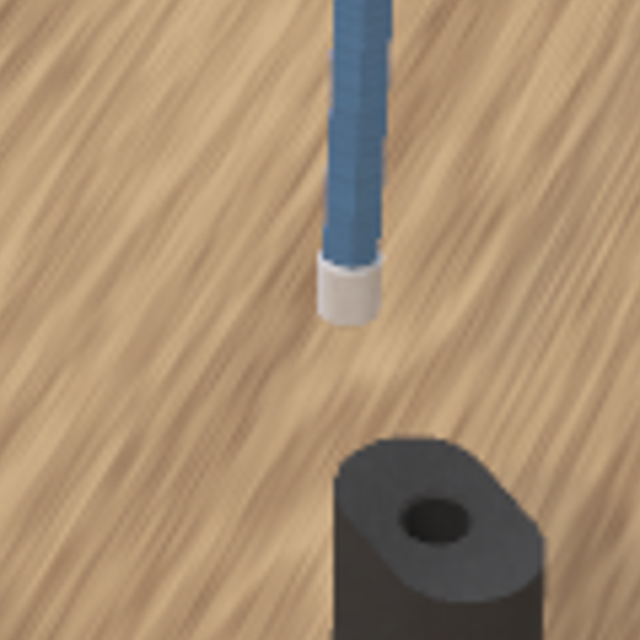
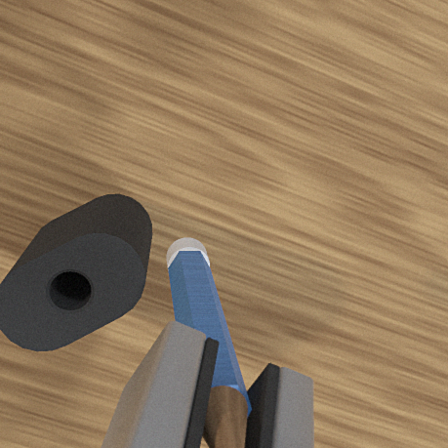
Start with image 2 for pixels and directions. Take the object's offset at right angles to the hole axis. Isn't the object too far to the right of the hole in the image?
Yes

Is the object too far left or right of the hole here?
right

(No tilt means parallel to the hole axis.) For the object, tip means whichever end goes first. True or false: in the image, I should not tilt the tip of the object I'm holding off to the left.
True

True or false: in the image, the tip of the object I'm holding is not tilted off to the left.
False

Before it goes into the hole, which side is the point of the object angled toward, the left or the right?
It's angled toward the left.

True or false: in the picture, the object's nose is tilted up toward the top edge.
True

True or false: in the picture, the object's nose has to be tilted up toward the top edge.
False

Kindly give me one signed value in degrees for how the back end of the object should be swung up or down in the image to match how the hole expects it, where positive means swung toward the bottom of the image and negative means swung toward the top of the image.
-2°

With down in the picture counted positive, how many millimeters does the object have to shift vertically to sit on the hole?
10.4 mm
